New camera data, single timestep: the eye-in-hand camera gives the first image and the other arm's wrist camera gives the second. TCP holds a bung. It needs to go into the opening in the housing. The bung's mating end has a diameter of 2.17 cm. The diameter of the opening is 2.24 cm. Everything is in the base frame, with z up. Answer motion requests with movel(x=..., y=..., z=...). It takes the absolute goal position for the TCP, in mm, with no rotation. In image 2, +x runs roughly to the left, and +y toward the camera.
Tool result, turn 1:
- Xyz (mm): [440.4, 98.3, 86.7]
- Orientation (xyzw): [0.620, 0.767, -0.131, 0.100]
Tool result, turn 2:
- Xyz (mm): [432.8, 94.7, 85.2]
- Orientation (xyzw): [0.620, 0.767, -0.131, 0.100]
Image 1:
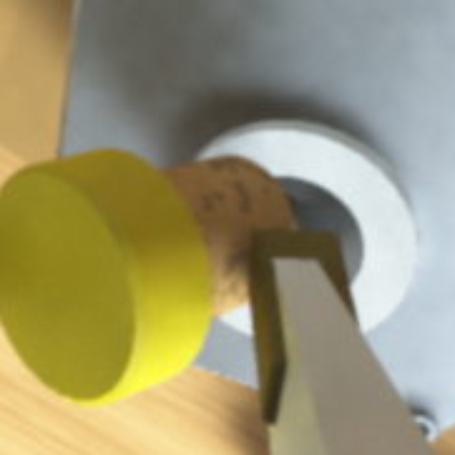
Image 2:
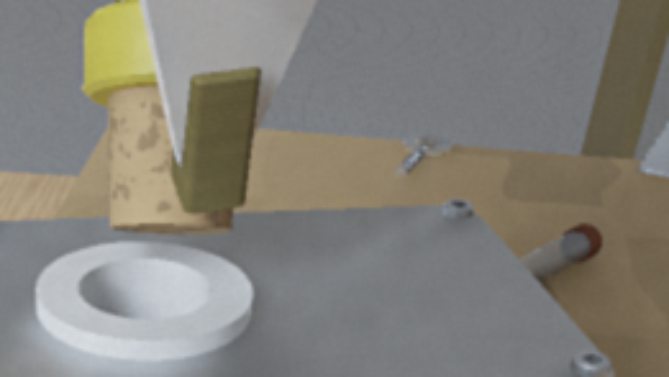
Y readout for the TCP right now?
94.7

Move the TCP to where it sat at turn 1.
movel(x=440.4, y=98.3, z=86.7)

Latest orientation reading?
[0.620, 0.767, -0.131, 0.100]
